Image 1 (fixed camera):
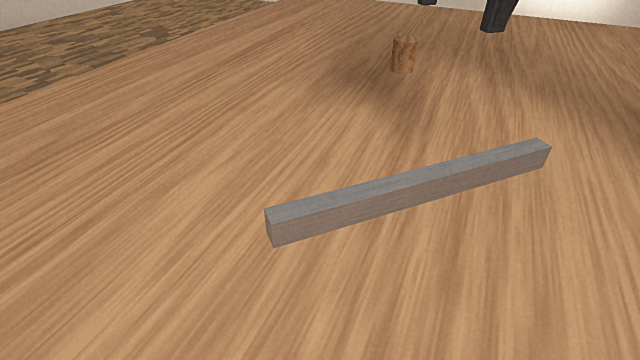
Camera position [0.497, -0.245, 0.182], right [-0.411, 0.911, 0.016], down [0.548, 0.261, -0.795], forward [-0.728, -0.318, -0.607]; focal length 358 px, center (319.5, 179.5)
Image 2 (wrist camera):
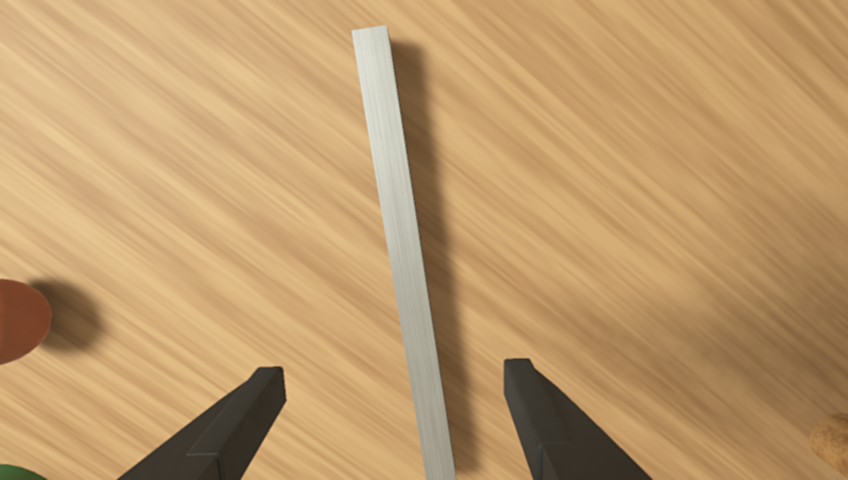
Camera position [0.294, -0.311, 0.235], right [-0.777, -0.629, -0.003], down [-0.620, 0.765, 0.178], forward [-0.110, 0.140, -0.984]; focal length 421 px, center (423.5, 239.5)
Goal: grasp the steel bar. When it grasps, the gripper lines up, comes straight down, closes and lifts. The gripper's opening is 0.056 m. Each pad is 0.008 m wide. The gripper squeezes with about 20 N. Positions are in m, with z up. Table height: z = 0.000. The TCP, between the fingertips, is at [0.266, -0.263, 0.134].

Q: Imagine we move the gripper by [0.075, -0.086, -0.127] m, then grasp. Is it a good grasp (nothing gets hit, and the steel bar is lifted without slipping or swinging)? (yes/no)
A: no
